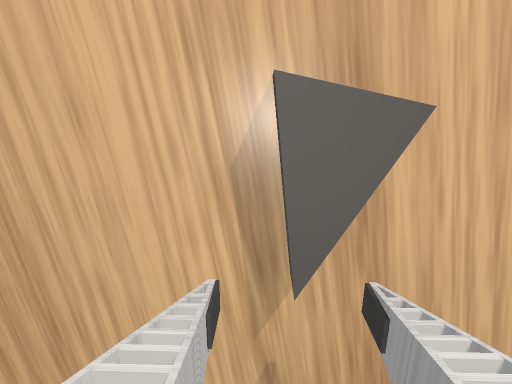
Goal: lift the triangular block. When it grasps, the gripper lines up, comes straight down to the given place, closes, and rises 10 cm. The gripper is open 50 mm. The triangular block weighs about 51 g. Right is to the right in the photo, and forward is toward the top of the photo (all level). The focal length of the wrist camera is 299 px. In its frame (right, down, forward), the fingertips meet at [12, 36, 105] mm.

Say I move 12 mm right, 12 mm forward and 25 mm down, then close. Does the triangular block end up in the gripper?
Yes
